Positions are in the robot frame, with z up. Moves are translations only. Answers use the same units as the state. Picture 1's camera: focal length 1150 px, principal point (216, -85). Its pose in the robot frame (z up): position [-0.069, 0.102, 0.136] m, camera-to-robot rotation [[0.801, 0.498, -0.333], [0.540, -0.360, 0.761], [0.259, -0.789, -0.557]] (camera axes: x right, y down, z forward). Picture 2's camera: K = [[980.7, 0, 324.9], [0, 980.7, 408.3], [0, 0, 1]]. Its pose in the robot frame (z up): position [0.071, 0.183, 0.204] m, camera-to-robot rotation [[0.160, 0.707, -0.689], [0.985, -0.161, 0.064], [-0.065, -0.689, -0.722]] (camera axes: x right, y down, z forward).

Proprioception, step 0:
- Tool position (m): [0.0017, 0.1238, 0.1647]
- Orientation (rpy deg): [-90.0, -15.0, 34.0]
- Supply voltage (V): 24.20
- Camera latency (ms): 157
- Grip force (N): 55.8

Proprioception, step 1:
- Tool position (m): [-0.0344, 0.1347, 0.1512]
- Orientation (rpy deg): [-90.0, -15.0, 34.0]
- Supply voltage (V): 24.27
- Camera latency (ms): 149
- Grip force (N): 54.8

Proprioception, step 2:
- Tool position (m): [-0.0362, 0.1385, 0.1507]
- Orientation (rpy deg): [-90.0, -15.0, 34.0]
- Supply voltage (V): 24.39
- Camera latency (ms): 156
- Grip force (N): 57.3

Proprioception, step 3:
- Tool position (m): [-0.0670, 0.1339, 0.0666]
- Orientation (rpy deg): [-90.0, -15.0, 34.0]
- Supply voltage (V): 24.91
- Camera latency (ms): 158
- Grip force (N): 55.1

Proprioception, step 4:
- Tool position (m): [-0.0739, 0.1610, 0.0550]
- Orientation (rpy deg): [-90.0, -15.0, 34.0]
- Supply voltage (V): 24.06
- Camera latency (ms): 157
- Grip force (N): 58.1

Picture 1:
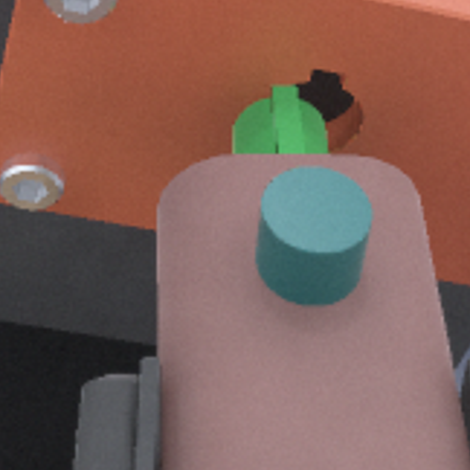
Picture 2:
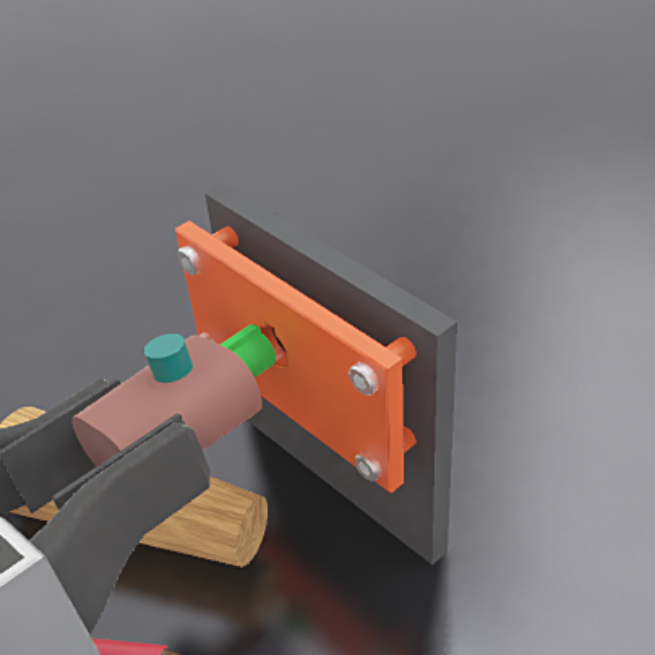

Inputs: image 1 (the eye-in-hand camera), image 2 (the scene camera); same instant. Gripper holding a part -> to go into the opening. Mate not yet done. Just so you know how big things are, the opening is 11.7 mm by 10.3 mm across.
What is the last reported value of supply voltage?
24.06 V

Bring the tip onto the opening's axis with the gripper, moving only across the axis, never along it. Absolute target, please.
[-0.0715, 0.1626, 0.0564]

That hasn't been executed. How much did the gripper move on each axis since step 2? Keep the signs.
[-0.0377, 0.0225, -0.0957]

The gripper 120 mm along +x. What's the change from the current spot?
[0.1200, 0.0000, 0.0000]
